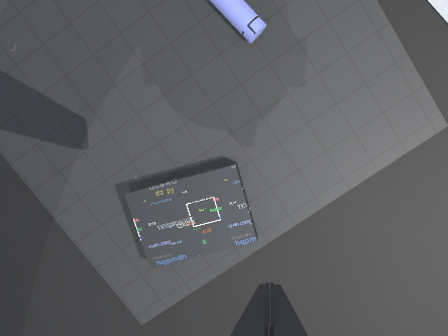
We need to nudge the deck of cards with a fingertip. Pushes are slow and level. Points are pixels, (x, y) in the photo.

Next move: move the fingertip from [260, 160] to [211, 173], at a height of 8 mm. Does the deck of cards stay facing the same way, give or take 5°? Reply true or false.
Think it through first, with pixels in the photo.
In the photo, it goes mostly left.
The center of mass is at [193, 215].
The push's line passes above the center of mass.
Pushing left, above the center of mass, turns it counterclockwise.
Answer: false
